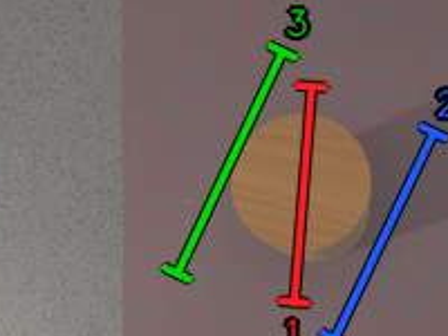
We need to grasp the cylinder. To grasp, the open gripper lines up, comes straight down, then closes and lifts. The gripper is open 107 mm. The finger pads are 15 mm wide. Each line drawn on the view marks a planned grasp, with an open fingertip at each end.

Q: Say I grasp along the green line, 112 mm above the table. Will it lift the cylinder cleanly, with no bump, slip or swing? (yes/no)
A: no
